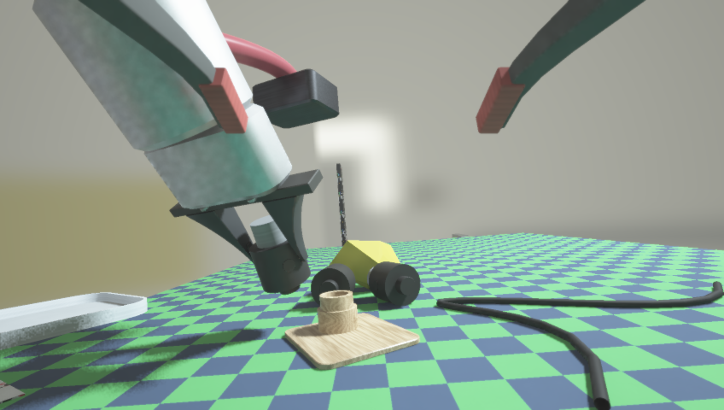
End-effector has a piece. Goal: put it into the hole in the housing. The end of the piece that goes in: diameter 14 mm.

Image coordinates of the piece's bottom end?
(290, 289)
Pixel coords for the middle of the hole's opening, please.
(336, 294)
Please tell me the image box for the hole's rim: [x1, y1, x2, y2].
[323, 291, 348, 296]
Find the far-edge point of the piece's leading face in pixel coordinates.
(290, 285)
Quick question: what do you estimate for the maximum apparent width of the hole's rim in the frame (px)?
25 px
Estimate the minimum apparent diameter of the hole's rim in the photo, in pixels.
5 px
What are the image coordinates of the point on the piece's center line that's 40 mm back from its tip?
(271, 233)
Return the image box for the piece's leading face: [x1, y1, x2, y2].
[280, 284, 300, 294]
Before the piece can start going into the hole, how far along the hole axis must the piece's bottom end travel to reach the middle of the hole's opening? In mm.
2.3 mm
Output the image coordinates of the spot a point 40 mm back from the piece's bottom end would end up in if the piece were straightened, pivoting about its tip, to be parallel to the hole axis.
(286, 228)
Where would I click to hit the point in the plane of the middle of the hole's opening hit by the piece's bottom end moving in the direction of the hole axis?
(290, 293)
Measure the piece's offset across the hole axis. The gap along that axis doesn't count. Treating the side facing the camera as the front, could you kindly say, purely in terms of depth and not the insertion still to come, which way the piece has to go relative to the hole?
Toward the front
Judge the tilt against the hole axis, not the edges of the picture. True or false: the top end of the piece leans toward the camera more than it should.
True
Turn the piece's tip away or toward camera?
toward
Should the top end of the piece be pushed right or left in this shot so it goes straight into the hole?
Right.
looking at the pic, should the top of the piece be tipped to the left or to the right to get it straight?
right
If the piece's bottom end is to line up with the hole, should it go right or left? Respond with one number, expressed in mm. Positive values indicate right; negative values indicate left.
28.5
